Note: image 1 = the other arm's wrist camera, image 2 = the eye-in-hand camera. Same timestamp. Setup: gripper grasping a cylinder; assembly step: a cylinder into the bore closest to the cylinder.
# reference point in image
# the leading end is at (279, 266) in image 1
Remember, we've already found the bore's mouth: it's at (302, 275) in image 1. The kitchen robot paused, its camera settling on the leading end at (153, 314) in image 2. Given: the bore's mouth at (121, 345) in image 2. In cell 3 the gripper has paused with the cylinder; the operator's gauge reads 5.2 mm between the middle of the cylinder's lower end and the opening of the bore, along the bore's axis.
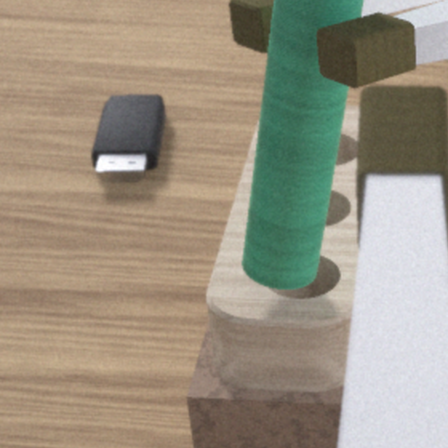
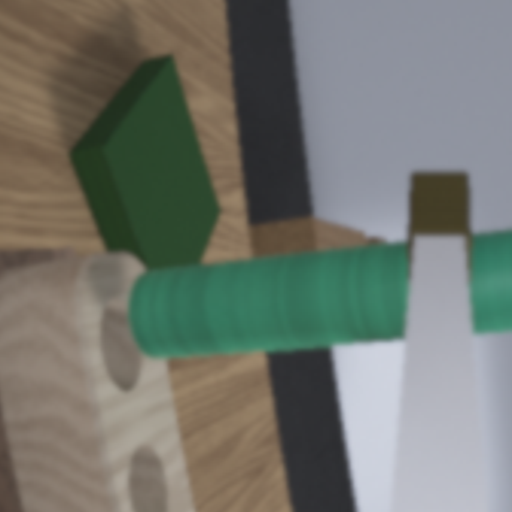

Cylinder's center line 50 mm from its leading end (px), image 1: (312, 47)
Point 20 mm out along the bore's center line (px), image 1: (298, 196)
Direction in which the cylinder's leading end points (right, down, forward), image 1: [-0.20, 0.77, 0.61]
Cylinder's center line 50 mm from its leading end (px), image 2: (424, 288)
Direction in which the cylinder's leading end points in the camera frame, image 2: [-0.97, 0.09, 0.22]
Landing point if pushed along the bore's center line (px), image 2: (127, 318)
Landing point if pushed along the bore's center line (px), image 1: (280, 286)

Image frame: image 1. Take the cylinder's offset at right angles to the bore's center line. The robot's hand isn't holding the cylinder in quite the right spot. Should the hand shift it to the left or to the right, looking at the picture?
It should shift it to the right.

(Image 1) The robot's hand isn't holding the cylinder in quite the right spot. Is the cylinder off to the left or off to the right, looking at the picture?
It's off to the left.

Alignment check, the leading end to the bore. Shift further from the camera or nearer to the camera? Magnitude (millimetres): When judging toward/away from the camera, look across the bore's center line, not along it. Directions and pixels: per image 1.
Further, 3.6 mm

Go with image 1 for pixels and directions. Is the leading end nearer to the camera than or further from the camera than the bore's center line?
Nearer

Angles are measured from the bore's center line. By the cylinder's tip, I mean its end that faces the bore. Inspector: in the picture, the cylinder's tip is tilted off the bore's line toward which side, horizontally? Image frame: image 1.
Left

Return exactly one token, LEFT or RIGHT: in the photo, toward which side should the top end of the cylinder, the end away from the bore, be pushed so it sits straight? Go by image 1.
LEFT

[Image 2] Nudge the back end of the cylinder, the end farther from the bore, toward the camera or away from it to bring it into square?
Away from it

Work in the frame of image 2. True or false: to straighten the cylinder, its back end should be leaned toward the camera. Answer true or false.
false
